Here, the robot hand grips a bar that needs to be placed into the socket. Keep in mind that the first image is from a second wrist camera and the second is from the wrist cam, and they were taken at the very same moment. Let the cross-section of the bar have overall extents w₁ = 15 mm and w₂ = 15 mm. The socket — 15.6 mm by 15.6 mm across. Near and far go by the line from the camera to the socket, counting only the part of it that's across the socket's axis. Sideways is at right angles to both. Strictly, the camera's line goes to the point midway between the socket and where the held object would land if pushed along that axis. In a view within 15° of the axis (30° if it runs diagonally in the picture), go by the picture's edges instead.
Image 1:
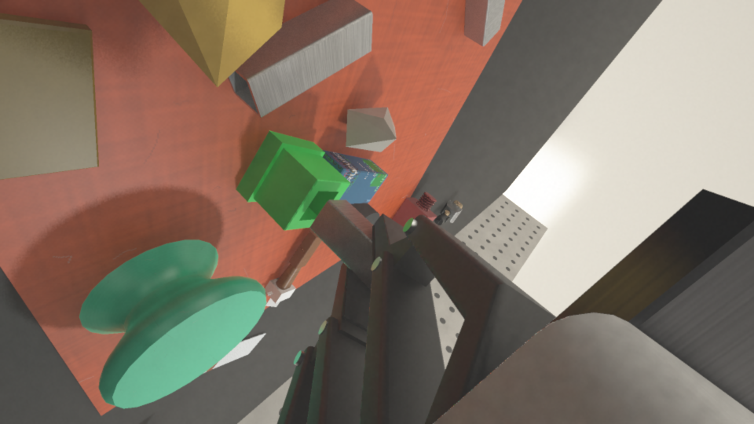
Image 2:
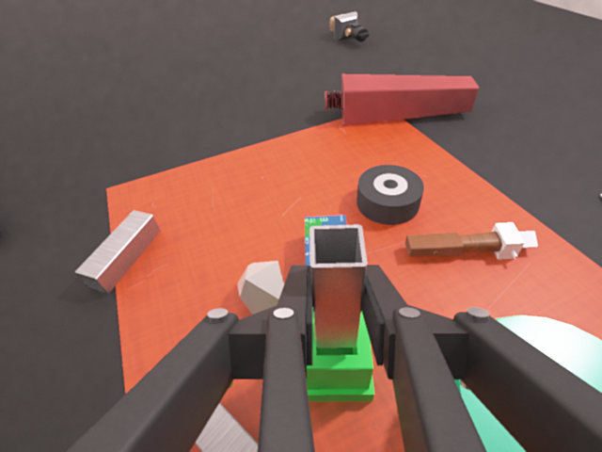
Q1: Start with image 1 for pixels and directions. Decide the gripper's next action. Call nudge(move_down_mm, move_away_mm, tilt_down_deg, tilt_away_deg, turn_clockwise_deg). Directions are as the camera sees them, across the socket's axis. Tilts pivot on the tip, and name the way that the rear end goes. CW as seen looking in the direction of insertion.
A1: nudge(0.2, -0.1, 0, 0, 0)
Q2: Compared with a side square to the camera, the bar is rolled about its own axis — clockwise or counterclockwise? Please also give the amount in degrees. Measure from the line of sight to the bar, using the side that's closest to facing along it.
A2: counterclockwise, 24 deg
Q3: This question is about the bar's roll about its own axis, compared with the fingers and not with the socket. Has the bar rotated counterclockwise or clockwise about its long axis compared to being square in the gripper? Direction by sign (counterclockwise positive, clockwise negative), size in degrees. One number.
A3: 0
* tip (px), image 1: [328, 213]
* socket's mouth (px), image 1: [319, 205]
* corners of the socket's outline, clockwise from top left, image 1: [318, 190], [339, 191], [320, 218], [298, 220]
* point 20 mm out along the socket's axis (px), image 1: [351, 237]
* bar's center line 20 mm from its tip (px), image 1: [361, 245]
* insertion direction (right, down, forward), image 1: [-0.71, -0.64, 0.30]
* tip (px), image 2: [335, 328]
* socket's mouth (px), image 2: [335, 335]
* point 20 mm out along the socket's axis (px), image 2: [336, 308]
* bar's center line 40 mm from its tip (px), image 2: [336, 263]
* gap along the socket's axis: 5.5 mm
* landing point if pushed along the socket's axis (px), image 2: [335, 335]
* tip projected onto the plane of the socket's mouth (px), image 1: [320, 205]
